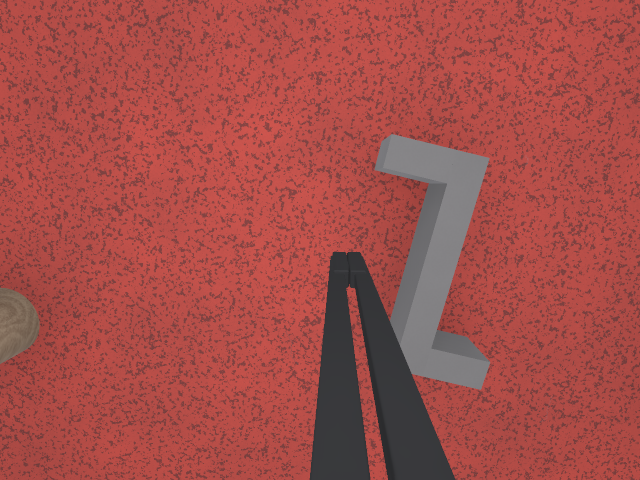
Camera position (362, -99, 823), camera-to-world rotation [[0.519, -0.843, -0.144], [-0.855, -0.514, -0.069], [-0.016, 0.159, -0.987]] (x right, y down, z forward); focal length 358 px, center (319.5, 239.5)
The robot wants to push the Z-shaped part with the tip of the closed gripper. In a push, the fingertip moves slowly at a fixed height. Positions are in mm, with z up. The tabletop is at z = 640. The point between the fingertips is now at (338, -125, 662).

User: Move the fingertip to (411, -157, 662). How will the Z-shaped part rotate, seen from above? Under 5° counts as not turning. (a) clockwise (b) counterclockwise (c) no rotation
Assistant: a
